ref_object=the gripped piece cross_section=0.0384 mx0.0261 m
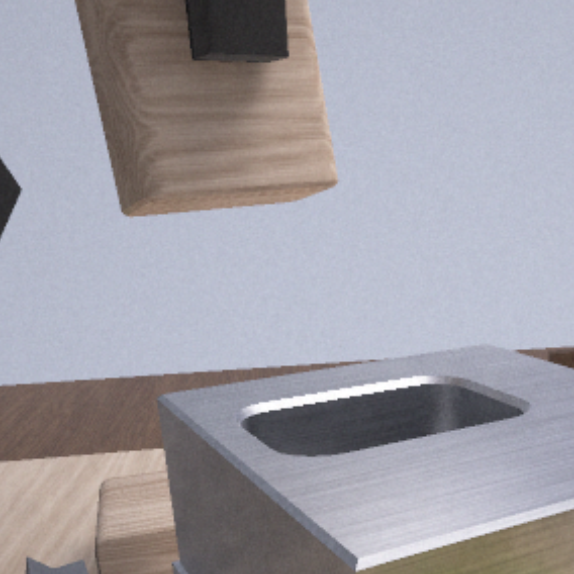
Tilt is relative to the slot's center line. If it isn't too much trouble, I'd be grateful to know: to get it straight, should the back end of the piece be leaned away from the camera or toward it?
Toward

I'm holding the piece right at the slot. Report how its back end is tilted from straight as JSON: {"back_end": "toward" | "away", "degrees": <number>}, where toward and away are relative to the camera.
{"back_end": "away", "degrees": 8}

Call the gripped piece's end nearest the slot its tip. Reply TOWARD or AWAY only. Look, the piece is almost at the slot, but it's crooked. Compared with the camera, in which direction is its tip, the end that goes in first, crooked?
TOWARD

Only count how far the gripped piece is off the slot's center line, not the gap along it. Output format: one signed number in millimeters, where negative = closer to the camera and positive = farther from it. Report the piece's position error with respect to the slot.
35.4

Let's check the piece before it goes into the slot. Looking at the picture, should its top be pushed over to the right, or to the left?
Right

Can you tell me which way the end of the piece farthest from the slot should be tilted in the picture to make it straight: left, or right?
Right

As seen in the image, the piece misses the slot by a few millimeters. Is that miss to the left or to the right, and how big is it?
To the left, 24.6 mm

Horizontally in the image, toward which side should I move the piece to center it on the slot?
The right.
